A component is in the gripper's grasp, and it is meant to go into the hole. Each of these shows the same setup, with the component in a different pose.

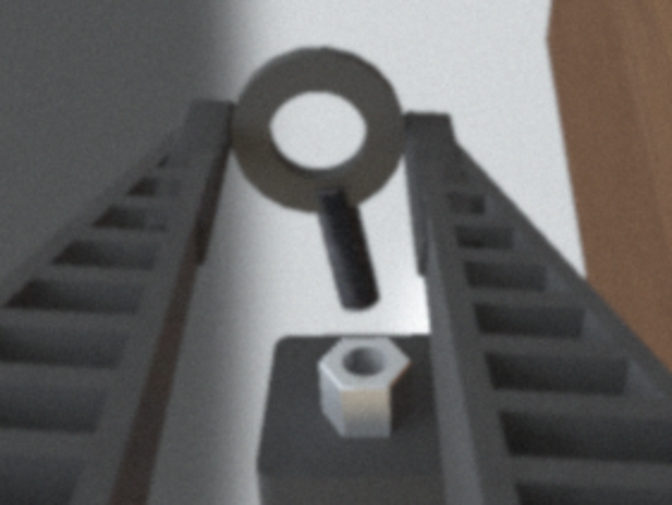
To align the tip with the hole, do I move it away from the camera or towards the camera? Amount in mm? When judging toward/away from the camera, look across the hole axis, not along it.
2 mm away
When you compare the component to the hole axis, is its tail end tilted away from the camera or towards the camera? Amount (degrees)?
1° away
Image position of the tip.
[360, 300]

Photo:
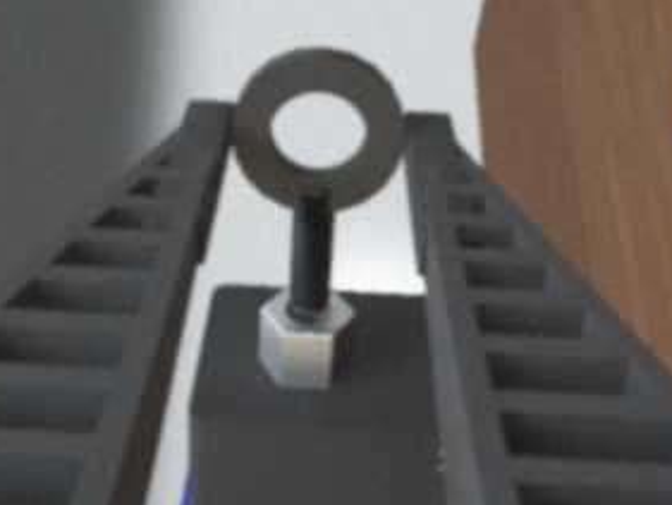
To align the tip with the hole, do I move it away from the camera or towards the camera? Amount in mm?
0 mm
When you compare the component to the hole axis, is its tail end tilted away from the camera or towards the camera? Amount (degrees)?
0°
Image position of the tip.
[309, 302]

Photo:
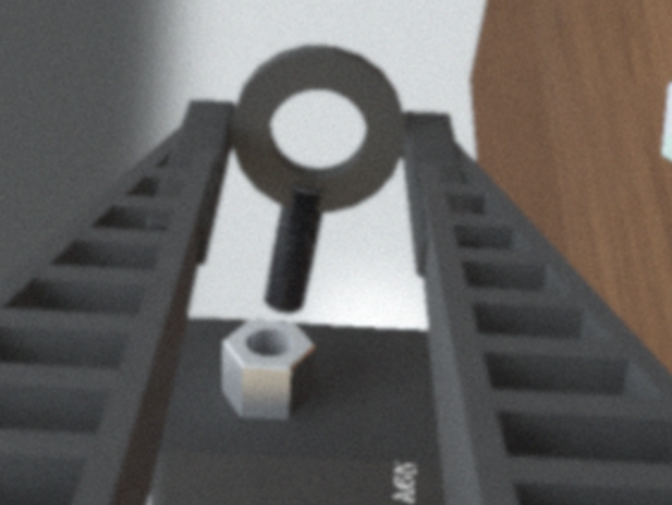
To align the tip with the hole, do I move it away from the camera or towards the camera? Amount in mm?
4 mm away
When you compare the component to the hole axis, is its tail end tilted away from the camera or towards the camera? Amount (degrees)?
0°
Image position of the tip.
[283, 302]

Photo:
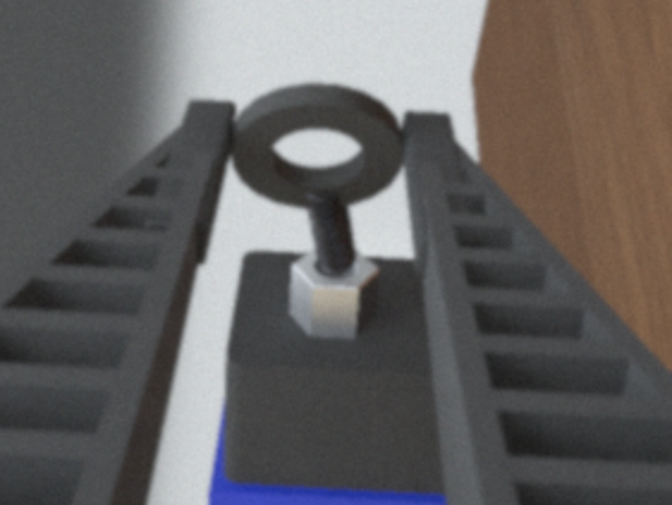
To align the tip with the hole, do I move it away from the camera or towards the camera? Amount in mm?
1 mm away
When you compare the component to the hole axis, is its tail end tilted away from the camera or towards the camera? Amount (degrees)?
28° towards
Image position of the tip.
[337, 257]
